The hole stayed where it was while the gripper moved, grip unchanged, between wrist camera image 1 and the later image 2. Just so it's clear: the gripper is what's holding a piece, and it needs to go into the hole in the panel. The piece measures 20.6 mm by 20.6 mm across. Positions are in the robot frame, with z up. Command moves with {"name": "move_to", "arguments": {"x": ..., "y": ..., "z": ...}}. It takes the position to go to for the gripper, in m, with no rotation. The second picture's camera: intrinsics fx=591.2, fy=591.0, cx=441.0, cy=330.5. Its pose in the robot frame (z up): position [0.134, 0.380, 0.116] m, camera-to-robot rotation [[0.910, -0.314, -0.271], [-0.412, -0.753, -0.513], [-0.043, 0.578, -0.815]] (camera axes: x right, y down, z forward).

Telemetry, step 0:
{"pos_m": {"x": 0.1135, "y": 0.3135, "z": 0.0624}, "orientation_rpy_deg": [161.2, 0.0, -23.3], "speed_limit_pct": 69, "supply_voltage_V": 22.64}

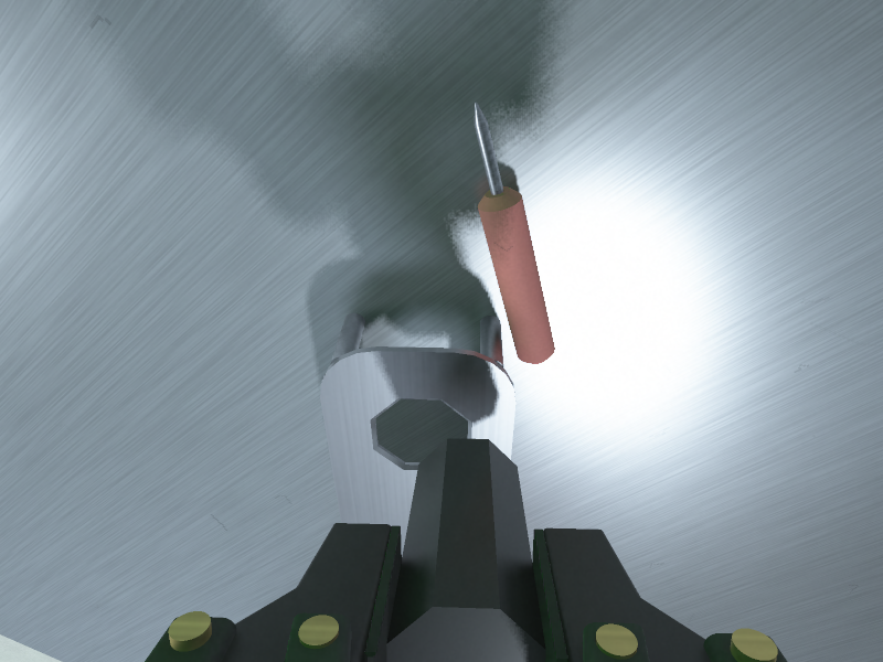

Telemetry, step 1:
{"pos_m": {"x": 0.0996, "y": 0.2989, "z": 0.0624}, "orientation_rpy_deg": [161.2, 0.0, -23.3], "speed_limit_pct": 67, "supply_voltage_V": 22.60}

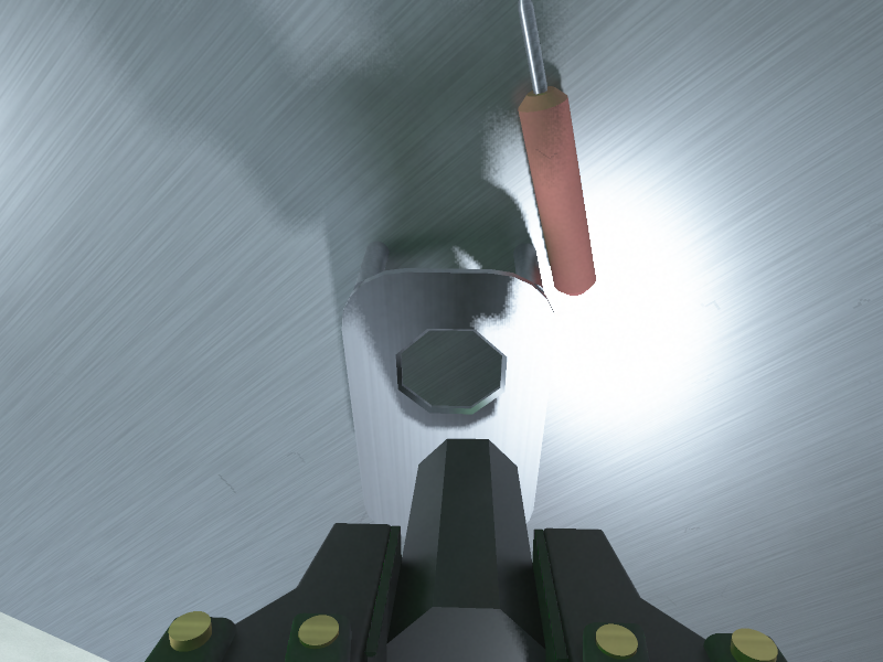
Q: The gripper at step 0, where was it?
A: {"x": 0.1135, "y": 0.3135, "z": 0.0624}

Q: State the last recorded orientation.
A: [161.2, 0.0, -23.3]

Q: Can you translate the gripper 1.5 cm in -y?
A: {"name": "move_to", "arguments": {"x": 0.0996, "y": 0.2839, "z": 0.0624}}
